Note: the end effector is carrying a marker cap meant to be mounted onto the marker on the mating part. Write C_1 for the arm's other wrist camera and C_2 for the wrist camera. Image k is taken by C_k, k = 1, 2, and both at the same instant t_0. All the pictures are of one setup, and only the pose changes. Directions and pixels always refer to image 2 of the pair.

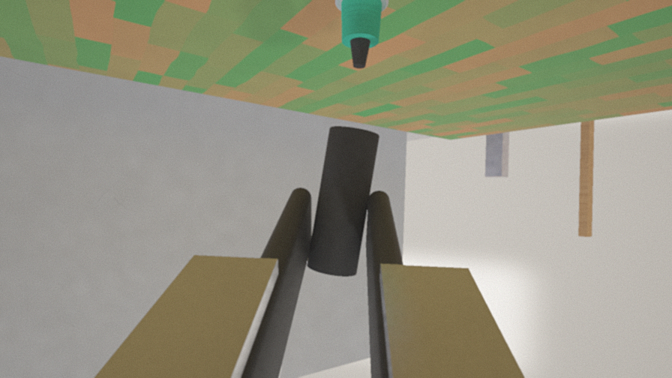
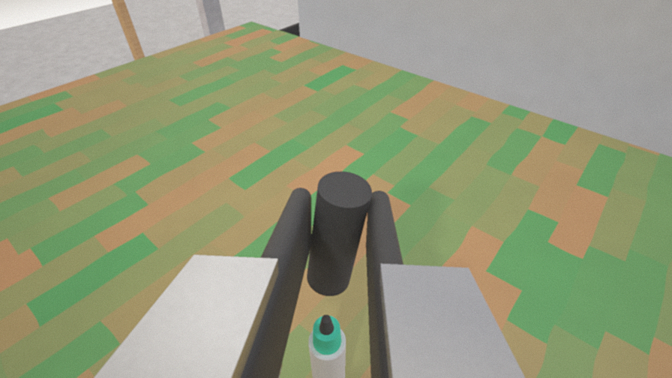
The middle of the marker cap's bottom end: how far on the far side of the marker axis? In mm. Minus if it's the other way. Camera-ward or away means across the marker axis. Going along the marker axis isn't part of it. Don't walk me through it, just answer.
7
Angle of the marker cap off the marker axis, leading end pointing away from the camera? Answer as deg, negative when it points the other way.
-1

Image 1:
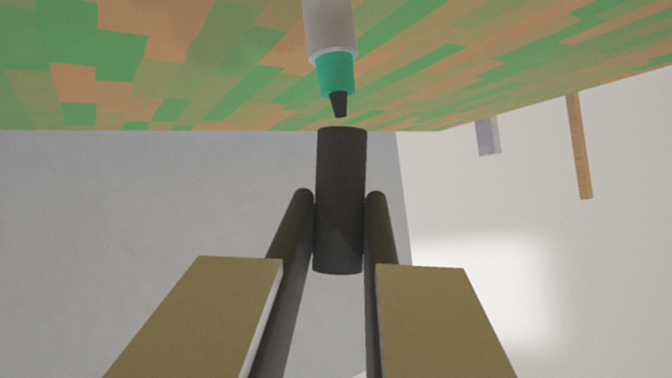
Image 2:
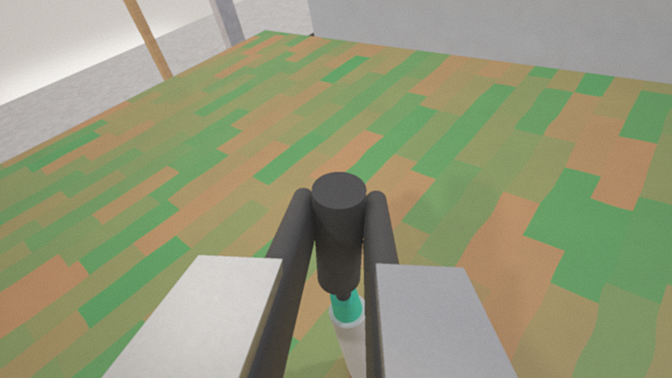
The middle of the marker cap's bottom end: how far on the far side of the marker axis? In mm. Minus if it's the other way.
0
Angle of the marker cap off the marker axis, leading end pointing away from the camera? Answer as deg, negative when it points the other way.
3
